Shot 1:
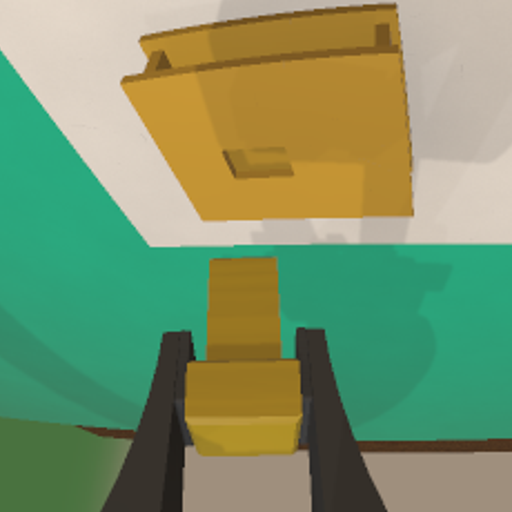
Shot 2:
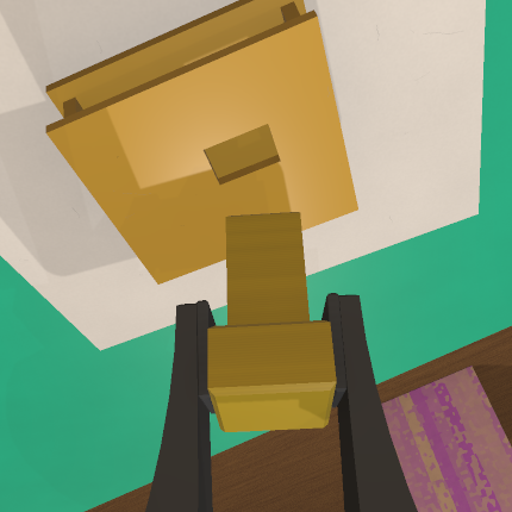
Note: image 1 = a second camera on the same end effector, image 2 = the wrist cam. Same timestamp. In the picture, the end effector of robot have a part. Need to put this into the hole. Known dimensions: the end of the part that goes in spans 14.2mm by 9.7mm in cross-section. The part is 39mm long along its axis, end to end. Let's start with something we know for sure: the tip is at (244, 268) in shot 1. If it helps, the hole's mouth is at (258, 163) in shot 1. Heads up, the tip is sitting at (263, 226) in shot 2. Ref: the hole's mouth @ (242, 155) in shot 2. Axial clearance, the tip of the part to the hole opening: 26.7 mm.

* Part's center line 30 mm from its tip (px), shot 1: (244, 396)
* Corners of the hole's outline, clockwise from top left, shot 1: (221, 150), (284, 146), (294, 176), (234, 179)
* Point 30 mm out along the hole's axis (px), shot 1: (237, 273)
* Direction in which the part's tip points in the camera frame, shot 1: [-0.01, -0.83, 0.56]
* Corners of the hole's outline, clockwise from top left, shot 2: (203, 149), (268, 123), (280, 161), (219, 185)
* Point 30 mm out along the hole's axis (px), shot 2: (270, 249)
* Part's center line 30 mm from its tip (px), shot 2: (270, 364)
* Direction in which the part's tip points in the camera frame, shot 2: [-0.03, -0.90, 0.44]
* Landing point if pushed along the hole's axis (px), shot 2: (238, 143)
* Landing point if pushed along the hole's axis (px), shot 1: (261, 172)

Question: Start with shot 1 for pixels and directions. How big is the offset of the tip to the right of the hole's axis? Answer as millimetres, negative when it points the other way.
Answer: 1.1

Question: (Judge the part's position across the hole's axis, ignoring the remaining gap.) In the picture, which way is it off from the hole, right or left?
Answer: right

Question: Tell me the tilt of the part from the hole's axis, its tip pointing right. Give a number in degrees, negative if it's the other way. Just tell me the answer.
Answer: -9

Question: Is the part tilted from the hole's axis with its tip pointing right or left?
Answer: Left

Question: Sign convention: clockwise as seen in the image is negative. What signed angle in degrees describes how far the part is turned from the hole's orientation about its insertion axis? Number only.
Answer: -14

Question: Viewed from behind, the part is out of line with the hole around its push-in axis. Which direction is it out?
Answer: Clockwise

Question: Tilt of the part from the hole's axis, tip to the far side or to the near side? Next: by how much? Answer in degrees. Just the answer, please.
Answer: Far side, 9 deg

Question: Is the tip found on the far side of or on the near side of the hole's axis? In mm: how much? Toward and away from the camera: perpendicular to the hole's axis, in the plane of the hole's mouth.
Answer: Far side, 3.3 mm
